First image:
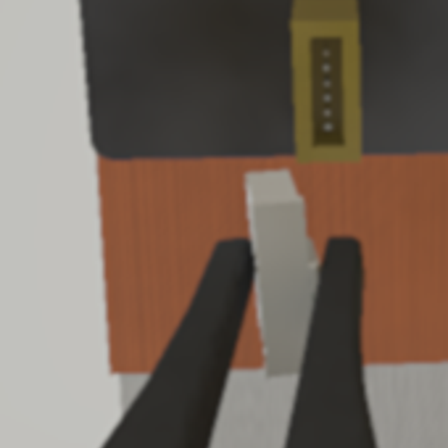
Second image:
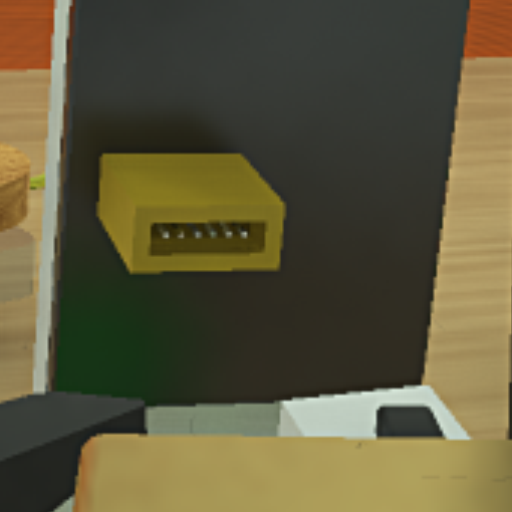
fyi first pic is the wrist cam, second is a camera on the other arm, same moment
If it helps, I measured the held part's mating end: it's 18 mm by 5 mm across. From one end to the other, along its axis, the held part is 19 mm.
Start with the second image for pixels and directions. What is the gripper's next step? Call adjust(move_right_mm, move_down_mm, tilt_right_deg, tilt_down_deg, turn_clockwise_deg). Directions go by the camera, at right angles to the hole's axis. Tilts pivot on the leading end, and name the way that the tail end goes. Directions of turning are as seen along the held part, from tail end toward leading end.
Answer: adjust(2.0, 6.6, -3, -6, 2)
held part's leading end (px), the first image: (273, 244)
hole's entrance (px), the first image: (327, 92)
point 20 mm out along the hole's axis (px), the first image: (326, 122)
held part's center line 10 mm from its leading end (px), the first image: (279, 267)
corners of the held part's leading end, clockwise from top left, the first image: (245, 173), (288, 169), (299, 312), (258, 317)
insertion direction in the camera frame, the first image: [-0.13, -0.32, 0.94]
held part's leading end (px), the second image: (352, 410)
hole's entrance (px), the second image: (208, 238)
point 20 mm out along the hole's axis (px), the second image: (245, 290)
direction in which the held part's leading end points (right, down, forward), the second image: [-0.25, -0.37, 0.90]
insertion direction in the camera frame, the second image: [-0.20, -0.27, 0.94]
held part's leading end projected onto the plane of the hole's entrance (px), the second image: (196, 199)
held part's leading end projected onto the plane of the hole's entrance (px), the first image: (288, 107)
